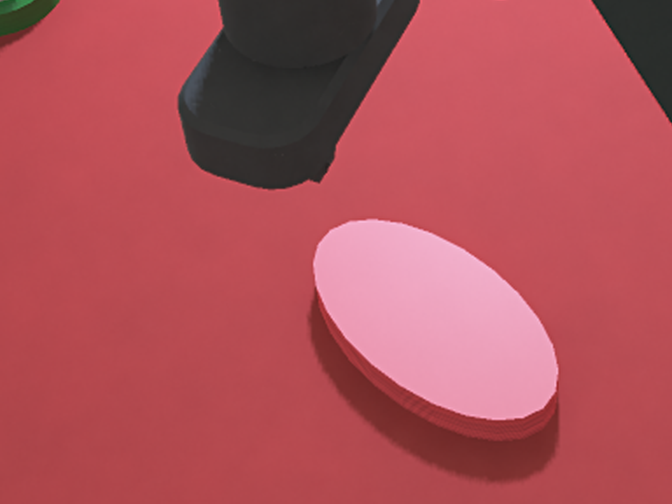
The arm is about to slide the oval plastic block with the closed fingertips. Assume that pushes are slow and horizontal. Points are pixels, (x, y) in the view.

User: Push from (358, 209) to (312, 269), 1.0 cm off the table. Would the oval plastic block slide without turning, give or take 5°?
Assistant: No.
